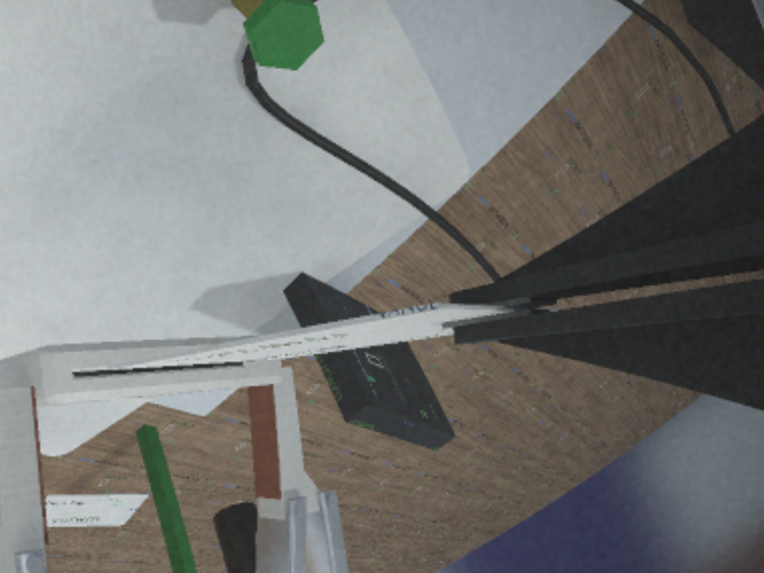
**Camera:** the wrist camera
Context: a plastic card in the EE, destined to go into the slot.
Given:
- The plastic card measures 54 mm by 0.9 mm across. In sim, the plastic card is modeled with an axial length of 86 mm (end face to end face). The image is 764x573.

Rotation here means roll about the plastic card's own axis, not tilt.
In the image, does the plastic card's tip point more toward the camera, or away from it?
away
